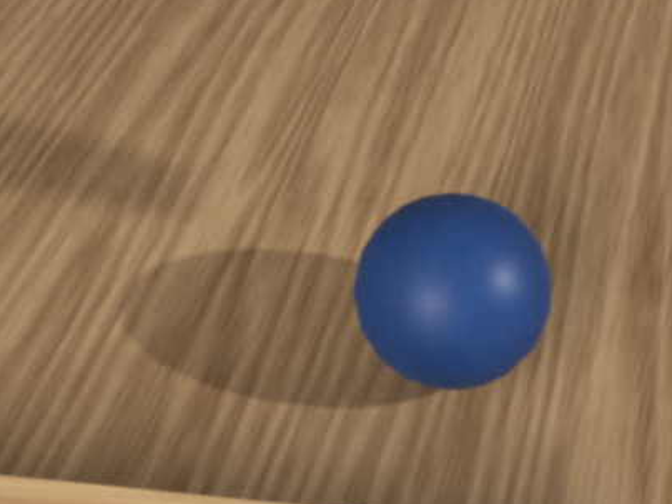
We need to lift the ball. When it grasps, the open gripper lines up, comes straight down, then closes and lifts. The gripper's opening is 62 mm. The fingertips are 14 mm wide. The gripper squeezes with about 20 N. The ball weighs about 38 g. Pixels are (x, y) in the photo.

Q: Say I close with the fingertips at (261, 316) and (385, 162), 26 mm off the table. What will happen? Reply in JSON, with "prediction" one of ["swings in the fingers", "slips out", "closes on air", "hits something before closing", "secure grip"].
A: {"prediction": "closes on air"}
